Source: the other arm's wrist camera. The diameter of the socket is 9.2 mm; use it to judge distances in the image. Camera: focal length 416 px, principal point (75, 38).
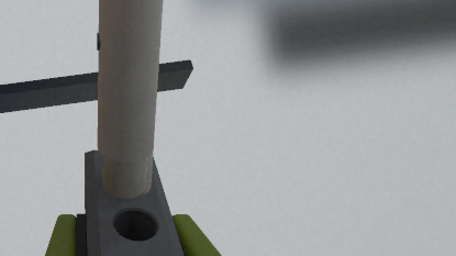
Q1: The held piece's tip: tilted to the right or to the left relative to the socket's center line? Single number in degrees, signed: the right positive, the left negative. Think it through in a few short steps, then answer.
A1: Tip at (124, 185)
30 mm back along its center line: (128, 48)
If it were straight, that would be at (129, 50)
The difference has a component of 1.6 px to the left
At about 5.34 px/mm, that's 1.6 / 5.34 = 0.3 mm
Its tail end leans asin(0.3 / 30) = 1° that way, so its tip points to the right
=> +1

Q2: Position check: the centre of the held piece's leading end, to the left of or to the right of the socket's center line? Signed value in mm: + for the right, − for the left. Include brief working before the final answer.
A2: Tip at (124, 185), socket at (135, 223)
Gap along the axis ≈ 9.7 mm
Pushed straight in, it lands at (122, 223)
Its miss has a component of 13.0 px to the left
Scale that way ≈ 4.68 px/mm
Offset = 13.0 / 4.68 = 2.8 mm
=> -2.8

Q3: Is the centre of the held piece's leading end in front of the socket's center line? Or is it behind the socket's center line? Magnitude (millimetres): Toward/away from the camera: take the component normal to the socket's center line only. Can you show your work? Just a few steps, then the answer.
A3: Tip at (124, 185), socket at (135, 223)
Gap along the axis ≈ 9.7 mm
Pushed straight in, it lands at (122, 223)
Its miss has a component of 1.5 px toward the viewer
Scale that way ≈ 3.32 px/mm
Offset = 1.5 / 3.32 = 0.5 mm
=> 0.5 mm in front

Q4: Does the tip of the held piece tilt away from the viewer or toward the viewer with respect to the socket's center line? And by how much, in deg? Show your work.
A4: Tip at (124, 185)
30 mm back along its center line: (128, 48)
If it were straight, that would be at (129, 50)
The difference has a component of 1.7 px away from the viewer
At about 1.73 px/mm, that's 1.7 / 1.73 = 1.0 mm
Its tail end leans asin(1.0 / 30) = 2° that way, so its tip points toward the viewer
=> 2° toward
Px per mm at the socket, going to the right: 4.7
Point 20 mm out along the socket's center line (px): (139, 142)
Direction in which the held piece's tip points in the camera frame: [0.00, 0.96, 0.27]
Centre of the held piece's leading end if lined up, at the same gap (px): (137, 185)
